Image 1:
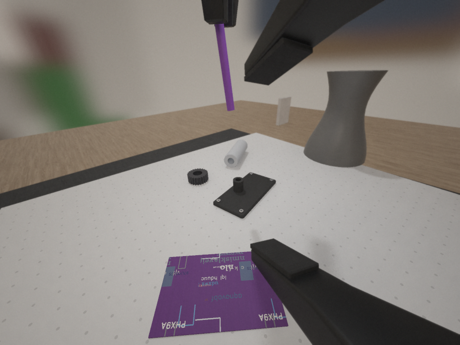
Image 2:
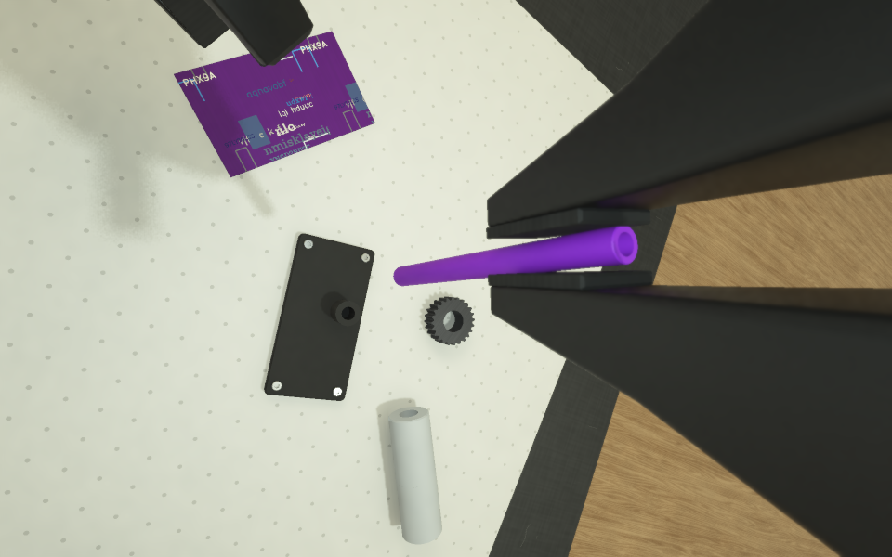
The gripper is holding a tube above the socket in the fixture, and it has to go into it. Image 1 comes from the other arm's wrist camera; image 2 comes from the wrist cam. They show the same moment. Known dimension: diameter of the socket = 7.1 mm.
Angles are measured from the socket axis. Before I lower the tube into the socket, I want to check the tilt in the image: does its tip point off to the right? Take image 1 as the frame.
Yes
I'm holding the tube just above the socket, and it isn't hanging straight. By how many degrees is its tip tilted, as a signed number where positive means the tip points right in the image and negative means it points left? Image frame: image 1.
6.7°
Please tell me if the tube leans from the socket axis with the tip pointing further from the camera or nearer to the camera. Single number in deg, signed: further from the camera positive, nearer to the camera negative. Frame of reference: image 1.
1.0
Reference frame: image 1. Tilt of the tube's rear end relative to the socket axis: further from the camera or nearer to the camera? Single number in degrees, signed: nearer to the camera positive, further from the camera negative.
1.0
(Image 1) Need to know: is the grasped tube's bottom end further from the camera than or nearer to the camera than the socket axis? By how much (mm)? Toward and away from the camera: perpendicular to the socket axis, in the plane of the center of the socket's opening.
nearer, 18.5 mm
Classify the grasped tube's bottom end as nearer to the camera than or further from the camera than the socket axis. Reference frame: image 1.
nearer
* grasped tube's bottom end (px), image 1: [230, 109]
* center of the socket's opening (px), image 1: [238, 179]
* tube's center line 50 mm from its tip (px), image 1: [221, 44]
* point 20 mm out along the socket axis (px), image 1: [238, 165]
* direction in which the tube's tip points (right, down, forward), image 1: [0.14, 0.85, 0.50]
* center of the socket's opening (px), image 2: [348, 313]
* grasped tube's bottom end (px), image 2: [402, 276]
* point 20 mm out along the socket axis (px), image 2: [357, 316]
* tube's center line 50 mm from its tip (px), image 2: [490, 263]
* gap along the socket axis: 87.3 mm
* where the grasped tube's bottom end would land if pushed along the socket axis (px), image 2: [346, 276]
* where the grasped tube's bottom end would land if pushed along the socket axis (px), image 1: [232, 188]
